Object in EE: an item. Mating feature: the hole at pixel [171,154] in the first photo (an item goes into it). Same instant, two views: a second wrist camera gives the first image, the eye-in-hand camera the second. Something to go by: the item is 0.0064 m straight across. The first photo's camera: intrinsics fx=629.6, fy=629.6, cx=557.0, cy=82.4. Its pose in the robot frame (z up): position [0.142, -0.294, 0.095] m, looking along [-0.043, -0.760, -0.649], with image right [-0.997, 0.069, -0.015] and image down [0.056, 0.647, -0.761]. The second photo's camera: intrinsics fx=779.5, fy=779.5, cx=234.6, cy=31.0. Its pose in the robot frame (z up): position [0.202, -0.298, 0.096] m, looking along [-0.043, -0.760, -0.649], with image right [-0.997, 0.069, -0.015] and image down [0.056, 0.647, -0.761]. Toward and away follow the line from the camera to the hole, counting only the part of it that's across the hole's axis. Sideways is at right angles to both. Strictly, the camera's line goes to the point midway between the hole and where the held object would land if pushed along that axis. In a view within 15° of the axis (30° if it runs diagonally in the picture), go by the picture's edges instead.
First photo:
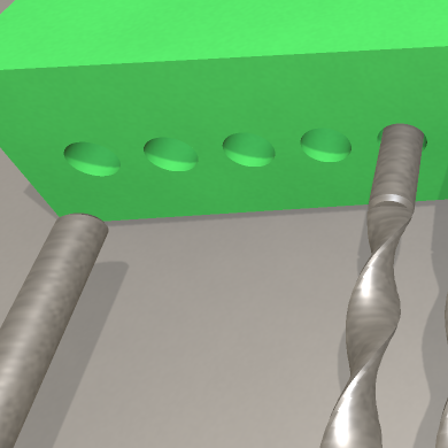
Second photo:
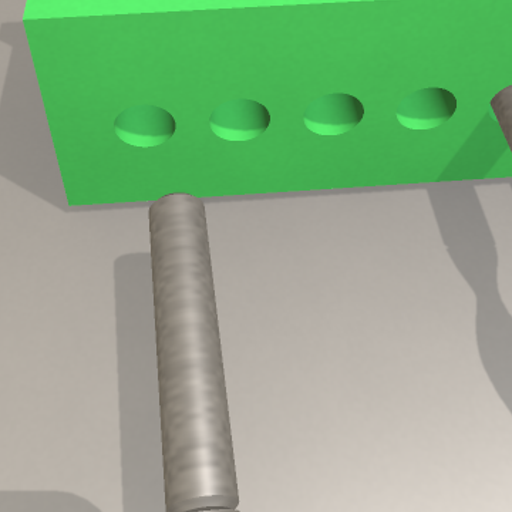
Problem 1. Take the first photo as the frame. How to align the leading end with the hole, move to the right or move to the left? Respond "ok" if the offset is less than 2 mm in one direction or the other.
right
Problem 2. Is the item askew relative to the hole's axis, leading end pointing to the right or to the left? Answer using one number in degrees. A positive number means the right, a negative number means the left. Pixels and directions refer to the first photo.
-5
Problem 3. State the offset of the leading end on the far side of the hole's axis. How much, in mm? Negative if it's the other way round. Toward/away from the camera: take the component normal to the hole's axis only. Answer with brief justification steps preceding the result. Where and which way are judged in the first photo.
The first photo: leading end at (84, 223), hole at (171, 154)
The second photo: leading end at (176, 205), hole at (239, 120)
Let g be the gap along the axis, d the offset away from the first photo's camera, and s the offset to the right in the first photo
s ≈ -5.4 mm
In the first photo it looks 12.6 mm out along the axis: 0.79 g + 0.62 d + 0.02 s = 12.6
In the second photo it looks -8.2 mm across the axis (right is positive): -0.69 d + 0.73 s = -8.2
Solving: g = 11.2 mm, d = 6.2 mm
=> 6.2
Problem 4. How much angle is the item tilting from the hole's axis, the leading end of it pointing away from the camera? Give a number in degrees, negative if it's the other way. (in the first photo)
-1
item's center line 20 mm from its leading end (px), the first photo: (15, 366)
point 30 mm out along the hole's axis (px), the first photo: (70, 341)
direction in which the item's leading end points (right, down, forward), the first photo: [-0.13, -0.69, 0.71]
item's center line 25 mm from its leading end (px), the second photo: (196, 438)
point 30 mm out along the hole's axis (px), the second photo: (263, 351)
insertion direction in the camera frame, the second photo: [-0.07, -0.65, 0.76]
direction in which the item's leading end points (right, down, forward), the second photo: [-0.13, -0.69, 0.71]
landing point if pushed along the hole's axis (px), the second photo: (175, 131)
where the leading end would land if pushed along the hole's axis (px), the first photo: (120, 163)
